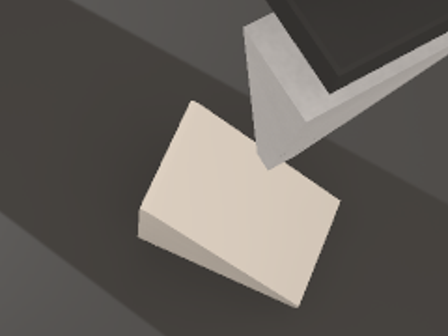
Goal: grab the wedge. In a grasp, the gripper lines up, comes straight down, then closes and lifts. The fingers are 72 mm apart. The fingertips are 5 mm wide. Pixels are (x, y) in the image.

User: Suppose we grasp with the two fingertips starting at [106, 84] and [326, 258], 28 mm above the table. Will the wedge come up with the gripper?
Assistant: No
